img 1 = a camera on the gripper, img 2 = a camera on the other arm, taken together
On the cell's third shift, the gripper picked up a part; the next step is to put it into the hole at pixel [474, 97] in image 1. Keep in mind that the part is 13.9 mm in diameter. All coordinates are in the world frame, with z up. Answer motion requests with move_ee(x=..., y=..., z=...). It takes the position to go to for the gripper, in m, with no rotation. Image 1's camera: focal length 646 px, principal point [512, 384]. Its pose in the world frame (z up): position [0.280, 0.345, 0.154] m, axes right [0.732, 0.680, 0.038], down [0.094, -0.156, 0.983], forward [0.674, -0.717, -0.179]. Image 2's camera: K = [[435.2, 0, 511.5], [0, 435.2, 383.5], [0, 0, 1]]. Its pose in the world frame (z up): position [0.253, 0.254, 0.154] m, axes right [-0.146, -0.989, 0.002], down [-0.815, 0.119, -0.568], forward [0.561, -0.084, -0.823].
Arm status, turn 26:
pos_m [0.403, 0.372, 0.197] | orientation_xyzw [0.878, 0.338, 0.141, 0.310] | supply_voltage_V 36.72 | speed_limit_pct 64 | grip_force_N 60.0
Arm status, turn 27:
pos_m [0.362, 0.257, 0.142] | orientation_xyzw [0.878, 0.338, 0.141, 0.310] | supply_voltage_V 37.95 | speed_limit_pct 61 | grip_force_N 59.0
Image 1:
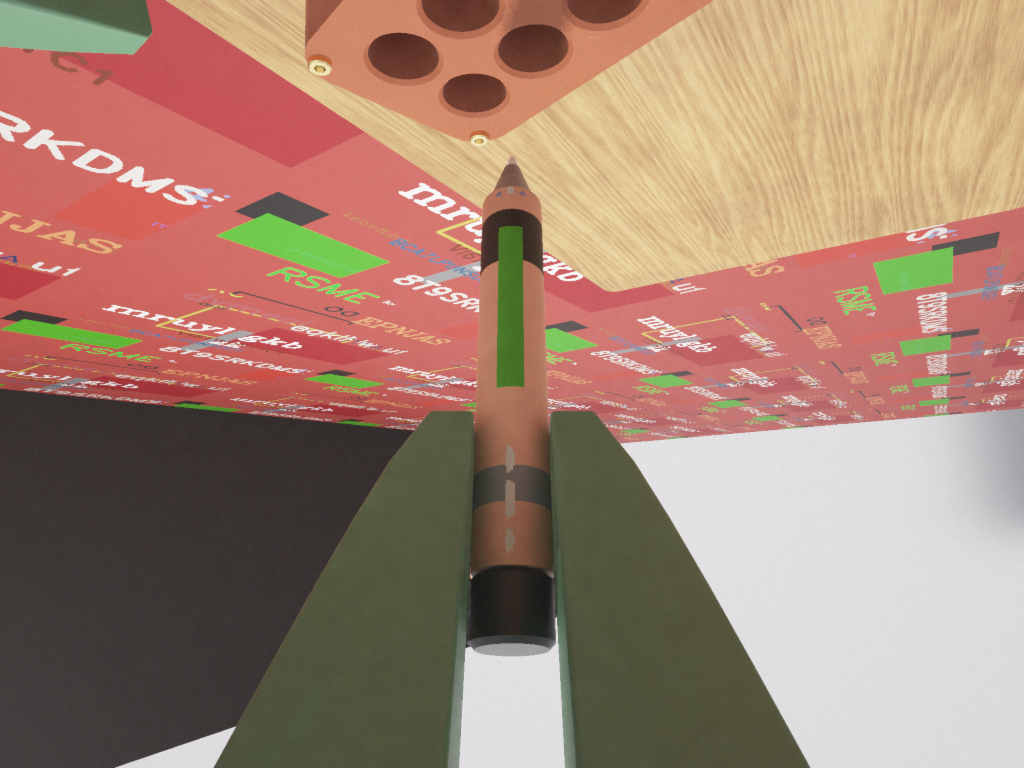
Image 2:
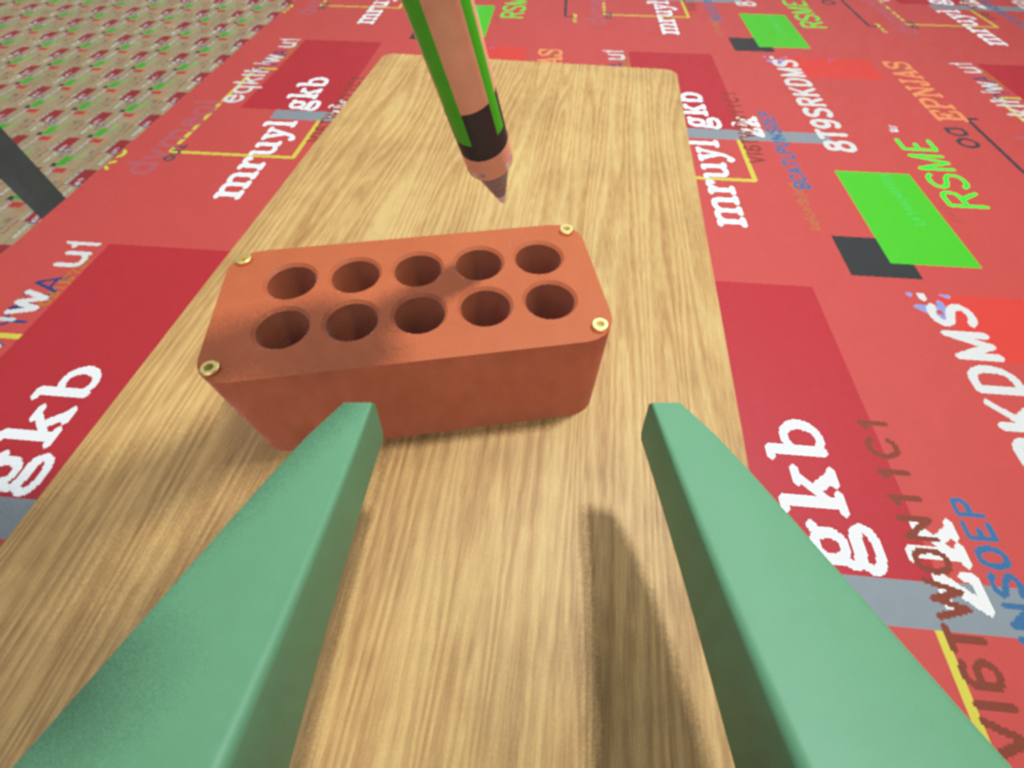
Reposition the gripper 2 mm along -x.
move_ee(x=0.360, y=0.257, z=0.142)

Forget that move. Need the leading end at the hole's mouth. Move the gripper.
move_ee(x=0.362, y=0.244, z=0.118)

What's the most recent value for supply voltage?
37.95 V

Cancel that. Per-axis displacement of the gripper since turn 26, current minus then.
[-0.041, -0.115, -0.055]

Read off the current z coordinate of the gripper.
0.142 m
